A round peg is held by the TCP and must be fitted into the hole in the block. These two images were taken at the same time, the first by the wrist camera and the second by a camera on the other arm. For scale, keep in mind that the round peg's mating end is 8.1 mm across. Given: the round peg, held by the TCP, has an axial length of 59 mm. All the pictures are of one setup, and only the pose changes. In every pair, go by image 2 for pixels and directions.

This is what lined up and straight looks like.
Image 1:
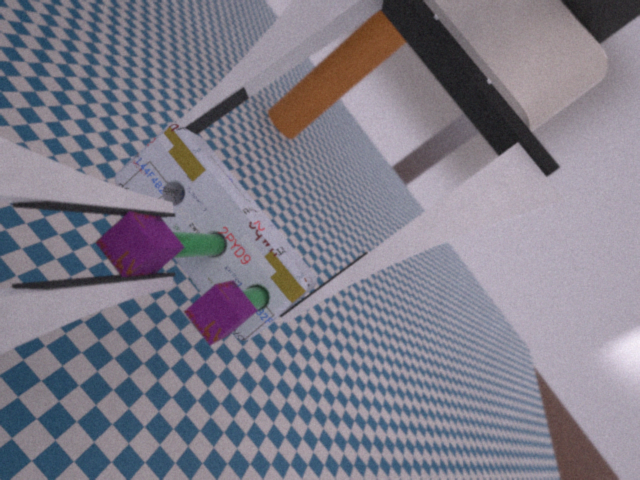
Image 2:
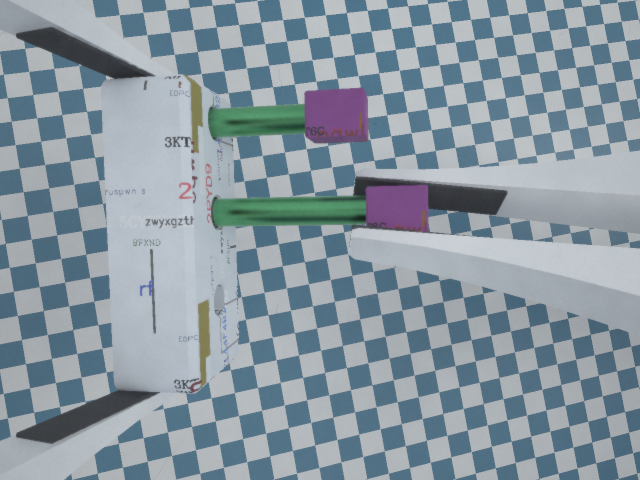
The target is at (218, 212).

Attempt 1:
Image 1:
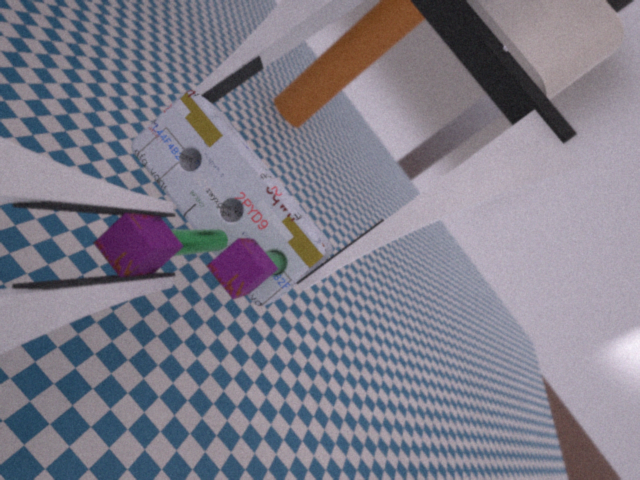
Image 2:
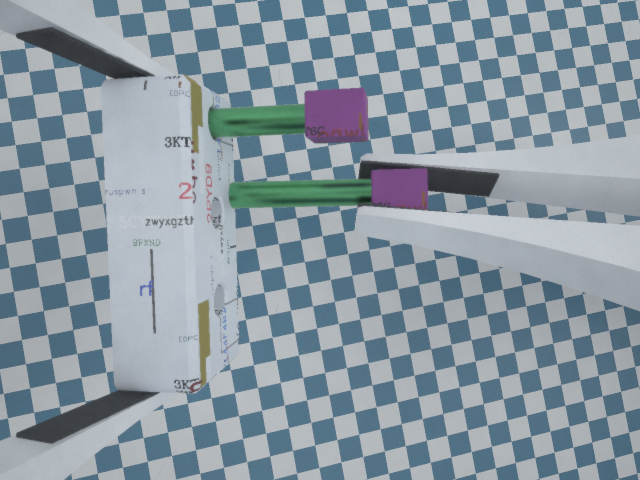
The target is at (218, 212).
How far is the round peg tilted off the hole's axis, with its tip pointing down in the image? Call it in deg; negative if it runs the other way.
0

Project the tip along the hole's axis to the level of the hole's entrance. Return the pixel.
(231, 195)
